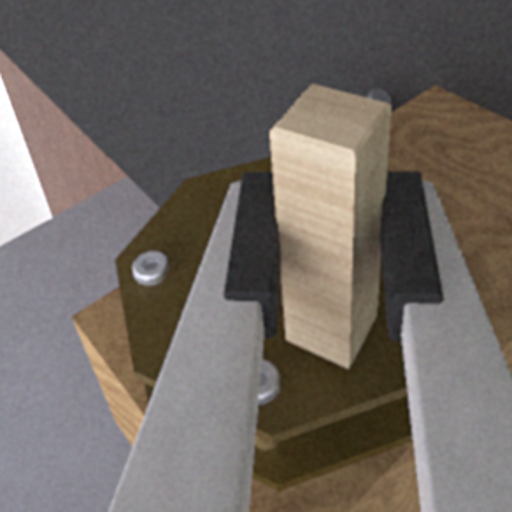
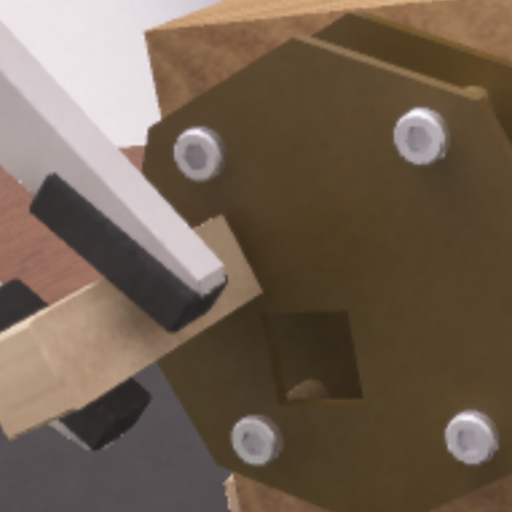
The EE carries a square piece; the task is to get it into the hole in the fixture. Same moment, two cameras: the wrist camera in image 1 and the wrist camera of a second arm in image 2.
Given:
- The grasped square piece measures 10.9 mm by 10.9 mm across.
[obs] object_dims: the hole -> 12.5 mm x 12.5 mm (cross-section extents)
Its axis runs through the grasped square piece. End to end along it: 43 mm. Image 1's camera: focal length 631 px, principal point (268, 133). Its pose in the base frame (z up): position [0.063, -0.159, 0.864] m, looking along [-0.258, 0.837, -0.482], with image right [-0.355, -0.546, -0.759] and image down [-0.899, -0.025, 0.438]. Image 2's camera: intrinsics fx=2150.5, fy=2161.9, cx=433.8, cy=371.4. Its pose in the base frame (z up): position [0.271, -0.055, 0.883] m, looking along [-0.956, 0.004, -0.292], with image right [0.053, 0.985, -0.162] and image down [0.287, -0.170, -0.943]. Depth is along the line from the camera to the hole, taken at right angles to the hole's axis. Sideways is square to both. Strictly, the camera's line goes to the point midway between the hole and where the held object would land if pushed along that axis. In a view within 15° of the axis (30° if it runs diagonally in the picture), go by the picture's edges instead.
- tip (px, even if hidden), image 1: (332, 329)
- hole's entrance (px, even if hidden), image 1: (338, 254)
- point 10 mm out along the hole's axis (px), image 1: (338, 215)
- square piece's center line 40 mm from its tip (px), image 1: (331, 136)
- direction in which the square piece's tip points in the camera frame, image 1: [0.06, 0.79, 0.61]
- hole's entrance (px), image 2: (312, 358)
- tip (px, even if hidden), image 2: (212, 267)
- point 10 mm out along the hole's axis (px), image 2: (276, 385)
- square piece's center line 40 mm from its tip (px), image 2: (34, 373)
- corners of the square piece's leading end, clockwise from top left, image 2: (165, 246), (223, 217), (259, 288), (201, 316)
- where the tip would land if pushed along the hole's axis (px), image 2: (216, 264)
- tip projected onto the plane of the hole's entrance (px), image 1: (332, 333)
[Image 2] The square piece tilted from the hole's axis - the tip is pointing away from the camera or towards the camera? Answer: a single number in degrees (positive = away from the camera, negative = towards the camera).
0
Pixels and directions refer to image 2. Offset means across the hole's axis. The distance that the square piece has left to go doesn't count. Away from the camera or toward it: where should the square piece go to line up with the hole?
Toward it
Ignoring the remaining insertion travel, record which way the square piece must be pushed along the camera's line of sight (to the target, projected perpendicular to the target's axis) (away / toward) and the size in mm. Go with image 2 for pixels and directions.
Toward, 4.2 mm
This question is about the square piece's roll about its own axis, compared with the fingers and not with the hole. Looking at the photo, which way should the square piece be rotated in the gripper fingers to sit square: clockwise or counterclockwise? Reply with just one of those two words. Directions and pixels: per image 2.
counterclockwise
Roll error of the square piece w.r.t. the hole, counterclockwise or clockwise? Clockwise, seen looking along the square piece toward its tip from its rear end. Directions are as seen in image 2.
counterclockwise
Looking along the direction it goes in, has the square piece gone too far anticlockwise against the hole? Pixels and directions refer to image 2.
Yes
